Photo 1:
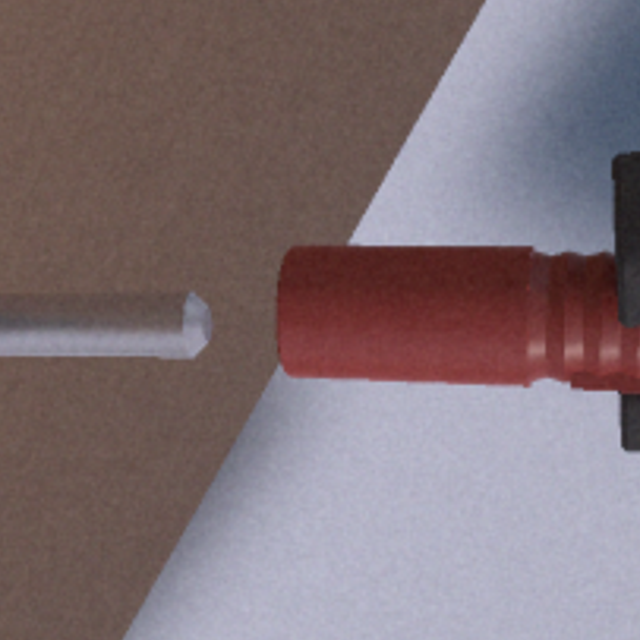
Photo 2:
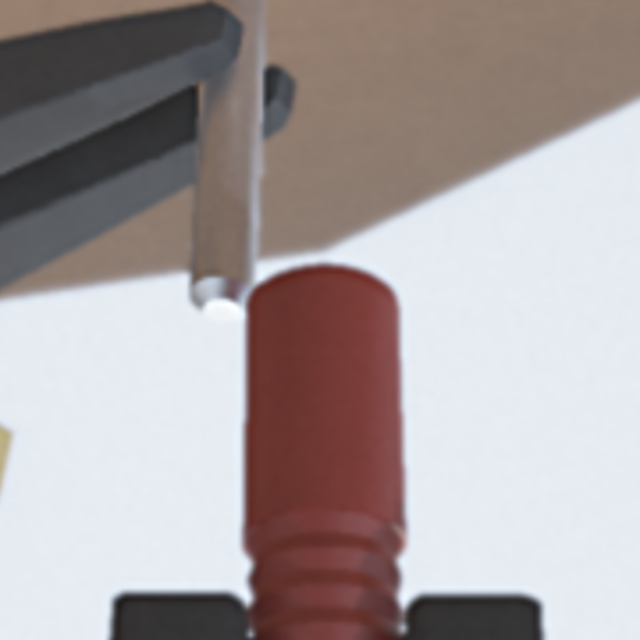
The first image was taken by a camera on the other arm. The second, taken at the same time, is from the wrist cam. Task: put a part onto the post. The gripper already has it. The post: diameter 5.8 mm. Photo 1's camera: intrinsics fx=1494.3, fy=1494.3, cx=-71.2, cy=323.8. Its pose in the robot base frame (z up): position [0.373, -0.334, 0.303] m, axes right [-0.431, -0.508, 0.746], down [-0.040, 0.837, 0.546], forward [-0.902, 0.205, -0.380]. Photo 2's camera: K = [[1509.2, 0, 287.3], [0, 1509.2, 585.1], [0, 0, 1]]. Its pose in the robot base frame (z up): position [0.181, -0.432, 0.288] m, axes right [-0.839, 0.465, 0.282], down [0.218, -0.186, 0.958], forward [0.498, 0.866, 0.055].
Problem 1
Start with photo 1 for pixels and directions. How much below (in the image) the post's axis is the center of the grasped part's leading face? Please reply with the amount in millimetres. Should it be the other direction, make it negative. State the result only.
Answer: -1.2
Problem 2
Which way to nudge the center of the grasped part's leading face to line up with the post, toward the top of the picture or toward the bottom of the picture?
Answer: Down
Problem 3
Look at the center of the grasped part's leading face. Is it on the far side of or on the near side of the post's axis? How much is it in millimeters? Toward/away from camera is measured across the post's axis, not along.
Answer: Far side, 11.2 mm
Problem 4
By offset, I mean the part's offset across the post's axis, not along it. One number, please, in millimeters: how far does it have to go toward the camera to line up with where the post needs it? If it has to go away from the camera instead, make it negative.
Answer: +11.2 mm
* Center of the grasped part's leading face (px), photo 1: (289, 311)
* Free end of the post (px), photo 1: (207, 324)
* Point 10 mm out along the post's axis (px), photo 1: (323, 324)
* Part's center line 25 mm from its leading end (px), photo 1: (583, 317)
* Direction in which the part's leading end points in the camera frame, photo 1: [-0.90, -0.03, 0.43]
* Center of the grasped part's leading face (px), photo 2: (322, 306)
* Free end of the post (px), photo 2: (221, 310)
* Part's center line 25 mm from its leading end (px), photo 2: (324, 596)
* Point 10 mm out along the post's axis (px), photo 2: (217, 411)
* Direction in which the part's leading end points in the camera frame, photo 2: [0.00, -0.91, 0.41]
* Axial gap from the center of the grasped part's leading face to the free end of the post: 4.8 mm
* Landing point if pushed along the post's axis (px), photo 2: (323, 257)
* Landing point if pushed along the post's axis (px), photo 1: (238, 311)
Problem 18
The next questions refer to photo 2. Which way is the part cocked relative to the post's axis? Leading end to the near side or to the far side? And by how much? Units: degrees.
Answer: Near side, 1°
